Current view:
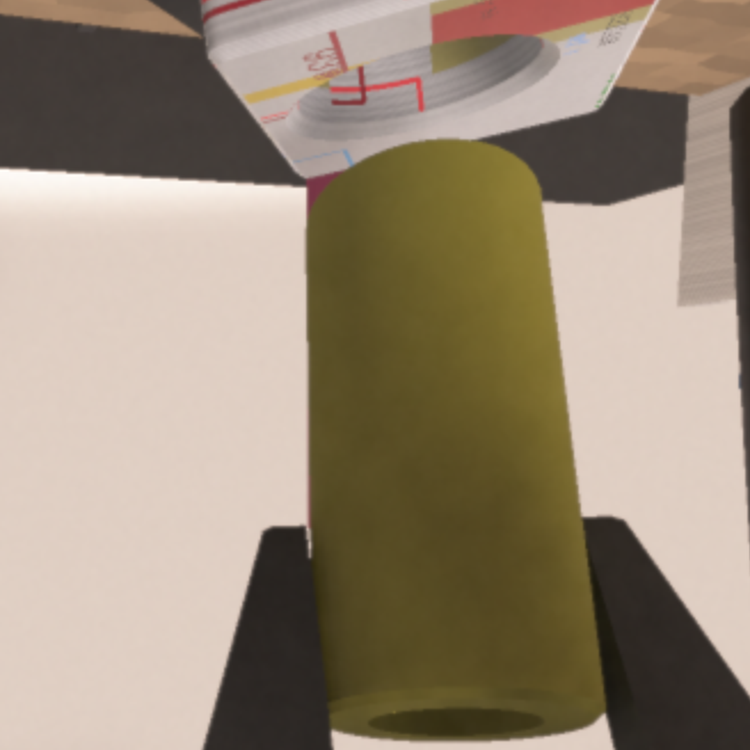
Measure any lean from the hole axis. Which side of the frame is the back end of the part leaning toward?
Left
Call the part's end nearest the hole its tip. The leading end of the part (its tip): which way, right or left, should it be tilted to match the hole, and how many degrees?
Left, 2°
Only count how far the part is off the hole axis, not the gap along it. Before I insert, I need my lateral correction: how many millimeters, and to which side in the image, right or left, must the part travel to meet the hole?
1.6 mm, right
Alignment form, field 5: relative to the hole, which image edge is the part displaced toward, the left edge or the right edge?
Left edge
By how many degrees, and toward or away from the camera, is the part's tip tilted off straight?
30 degrees, away from the camera.
